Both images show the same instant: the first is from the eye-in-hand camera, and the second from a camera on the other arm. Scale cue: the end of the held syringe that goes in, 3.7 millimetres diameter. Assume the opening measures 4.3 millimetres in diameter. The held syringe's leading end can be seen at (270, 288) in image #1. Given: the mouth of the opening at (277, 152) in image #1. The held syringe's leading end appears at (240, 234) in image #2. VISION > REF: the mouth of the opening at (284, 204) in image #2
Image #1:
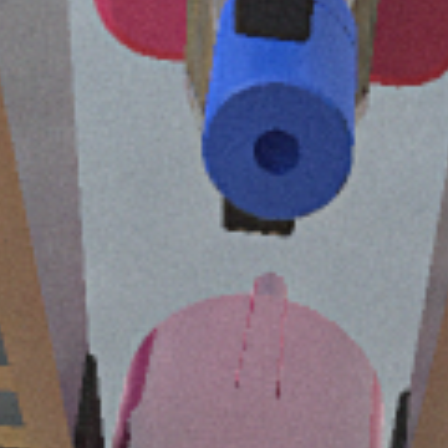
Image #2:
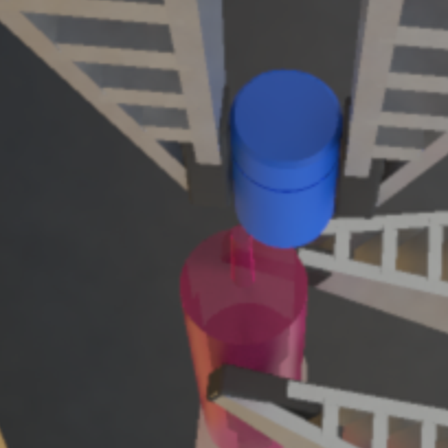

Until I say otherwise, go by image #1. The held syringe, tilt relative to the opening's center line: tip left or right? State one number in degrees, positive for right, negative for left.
+1
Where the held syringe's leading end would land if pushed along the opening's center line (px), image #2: (238, 197)
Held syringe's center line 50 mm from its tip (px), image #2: (247, 349)
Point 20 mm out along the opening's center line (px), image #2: (283, 260)
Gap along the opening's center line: 12.2 mm

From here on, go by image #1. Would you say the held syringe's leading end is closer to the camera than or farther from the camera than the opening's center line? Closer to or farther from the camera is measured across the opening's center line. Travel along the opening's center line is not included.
Farther
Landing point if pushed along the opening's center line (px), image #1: (276, 218)
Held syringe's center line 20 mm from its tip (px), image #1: (253, 416)

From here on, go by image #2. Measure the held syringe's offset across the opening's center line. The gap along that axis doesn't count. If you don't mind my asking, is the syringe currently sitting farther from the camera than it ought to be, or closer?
farther

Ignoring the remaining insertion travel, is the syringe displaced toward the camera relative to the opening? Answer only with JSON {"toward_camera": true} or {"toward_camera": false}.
{"toward_camera": false}

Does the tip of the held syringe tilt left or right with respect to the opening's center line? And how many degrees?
0°
